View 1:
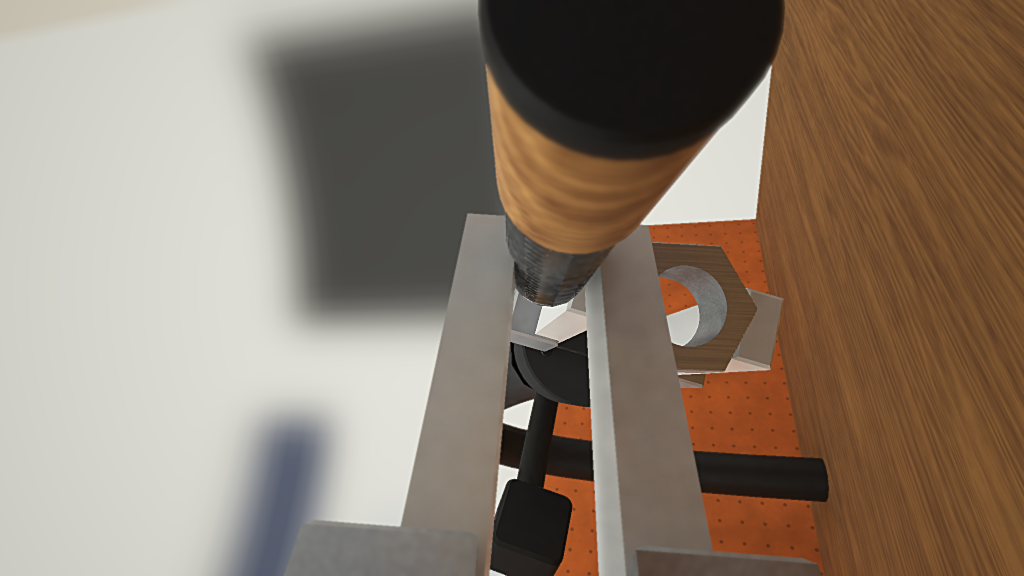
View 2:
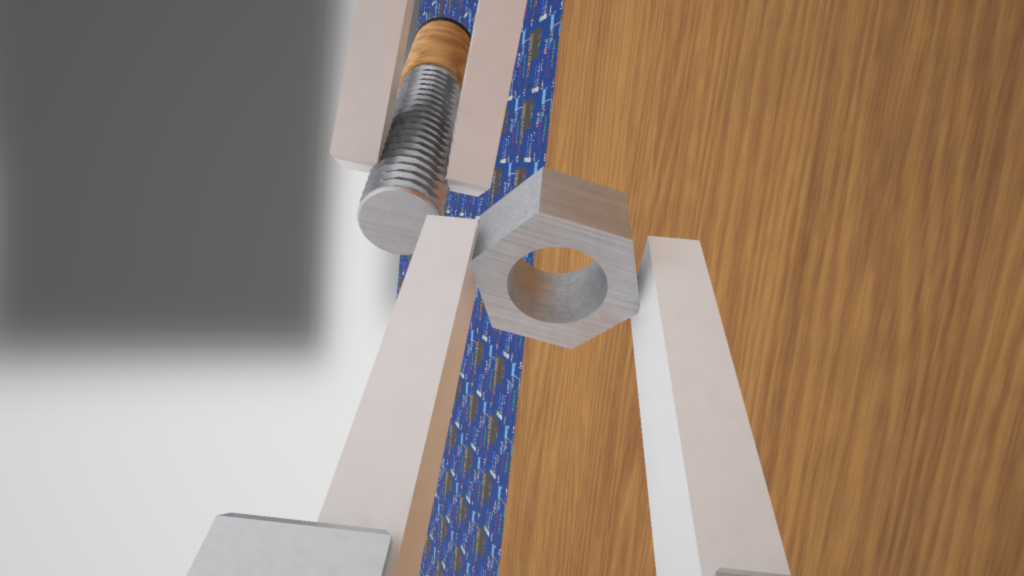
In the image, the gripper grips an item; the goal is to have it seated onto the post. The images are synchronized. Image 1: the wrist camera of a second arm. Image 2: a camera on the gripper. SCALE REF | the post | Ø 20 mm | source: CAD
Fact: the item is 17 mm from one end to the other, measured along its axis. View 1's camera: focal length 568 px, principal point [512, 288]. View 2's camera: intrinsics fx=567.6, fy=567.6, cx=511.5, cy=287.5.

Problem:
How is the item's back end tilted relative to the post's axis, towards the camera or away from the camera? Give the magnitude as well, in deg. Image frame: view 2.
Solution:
2° towards
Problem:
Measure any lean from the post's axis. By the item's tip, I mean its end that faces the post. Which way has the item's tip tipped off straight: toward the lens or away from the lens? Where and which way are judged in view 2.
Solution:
Away from the lens, by 2°.
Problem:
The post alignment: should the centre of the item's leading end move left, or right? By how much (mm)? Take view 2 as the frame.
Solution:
36.0 mm left
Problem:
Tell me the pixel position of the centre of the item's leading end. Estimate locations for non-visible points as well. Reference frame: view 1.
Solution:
[687, 305]
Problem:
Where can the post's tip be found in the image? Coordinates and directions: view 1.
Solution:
[547, 268]
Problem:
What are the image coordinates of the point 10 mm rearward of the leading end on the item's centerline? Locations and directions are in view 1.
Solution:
[672, 310]
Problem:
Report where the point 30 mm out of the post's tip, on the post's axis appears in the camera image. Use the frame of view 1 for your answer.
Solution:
[542, 286]
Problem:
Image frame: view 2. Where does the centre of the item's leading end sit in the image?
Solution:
[558, 238]
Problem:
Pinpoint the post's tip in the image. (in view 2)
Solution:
[399, 224]
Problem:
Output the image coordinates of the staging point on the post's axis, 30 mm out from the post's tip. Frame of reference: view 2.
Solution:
[374, 321]
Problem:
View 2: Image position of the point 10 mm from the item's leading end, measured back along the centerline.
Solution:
[557, 265]
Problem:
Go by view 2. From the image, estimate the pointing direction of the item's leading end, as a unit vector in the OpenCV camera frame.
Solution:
[0.09, -0.65, 0.75]
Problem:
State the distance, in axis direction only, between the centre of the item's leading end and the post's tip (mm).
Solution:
1.7
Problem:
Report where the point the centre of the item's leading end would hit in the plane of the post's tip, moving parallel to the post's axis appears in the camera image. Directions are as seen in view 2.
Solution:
[558, 233]
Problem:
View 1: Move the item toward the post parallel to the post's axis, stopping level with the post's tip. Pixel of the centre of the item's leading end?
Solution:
[689, 304]
